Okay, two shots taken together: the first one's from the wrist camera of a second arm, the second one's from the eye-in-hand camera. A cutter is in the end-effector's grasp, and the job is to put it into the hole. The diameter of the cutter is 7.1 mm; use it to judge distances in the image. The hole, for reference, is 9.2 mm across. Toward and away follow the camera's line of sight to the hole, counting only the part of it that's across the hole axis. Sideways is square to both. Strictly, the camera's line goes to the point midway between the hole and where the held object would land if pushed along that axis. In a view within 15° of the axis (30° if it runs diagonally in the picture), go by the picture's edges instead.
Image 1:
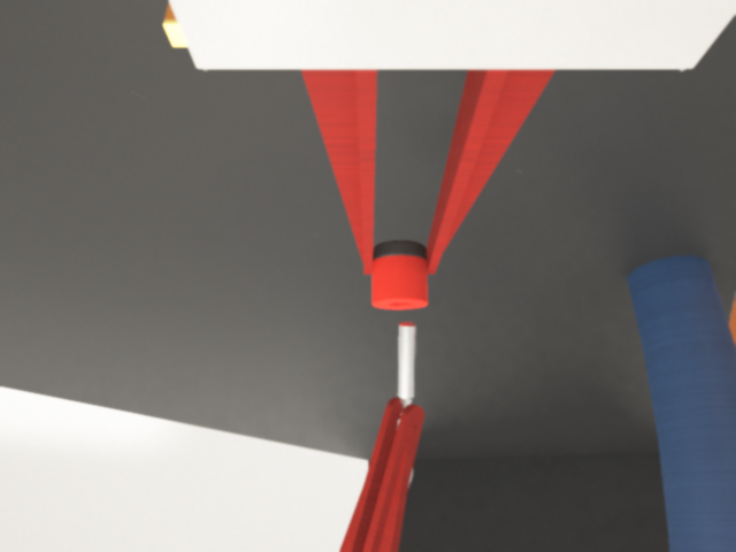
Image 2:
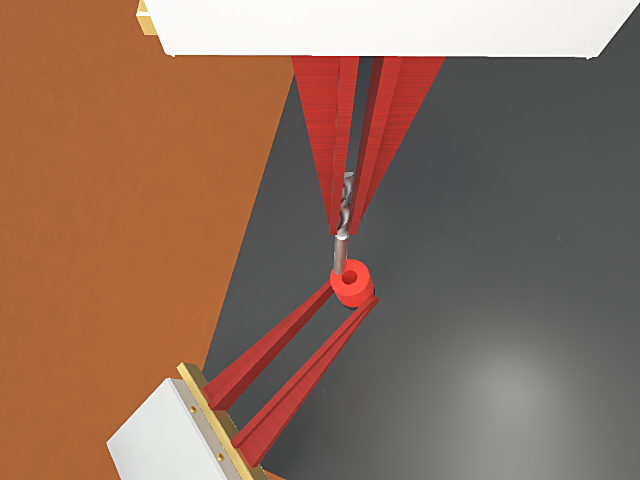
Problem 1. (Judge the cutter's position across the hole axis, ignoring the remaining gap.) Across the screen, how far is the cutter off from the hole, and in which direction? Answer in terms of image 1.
3 mm to the right

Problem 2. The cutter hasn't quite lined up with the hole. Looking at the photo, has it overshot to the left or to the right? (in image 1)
It has overshot to the right.

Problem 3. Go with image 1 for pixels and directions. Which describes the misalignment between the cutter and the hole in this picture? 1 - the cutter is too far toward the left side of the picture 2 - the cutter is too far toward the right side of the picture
2

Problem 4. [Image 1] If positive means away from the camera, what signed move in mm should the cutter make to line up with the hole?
+3 mm

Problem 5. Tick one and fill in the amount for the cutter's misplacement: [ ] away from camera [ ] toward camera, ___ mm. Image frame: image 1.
Toward camera, 3 mm

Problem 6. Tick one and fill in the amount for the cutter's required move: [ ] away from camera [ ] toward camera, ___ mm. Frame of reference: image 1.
Away from camera, 3 mm

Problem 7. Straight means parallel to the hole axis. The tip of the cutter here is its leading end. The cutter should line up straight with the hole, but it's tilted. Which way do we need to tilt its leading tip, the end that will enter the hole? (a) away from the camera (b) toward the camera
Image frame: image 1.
a

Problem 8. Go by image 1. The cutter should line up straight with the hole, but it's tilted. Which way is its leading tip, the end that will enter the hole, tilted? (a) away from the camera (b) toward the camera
b

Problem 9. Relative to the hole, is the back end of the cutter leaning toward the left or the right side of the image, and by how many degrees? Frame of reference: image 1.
Toward the left side, 2 degrees

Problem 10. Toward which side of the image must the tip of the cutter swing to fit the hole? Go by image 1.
Left

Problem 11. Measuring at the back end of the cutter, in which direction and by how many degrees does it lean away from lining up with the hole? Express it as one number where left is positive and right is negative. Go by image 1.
+2°
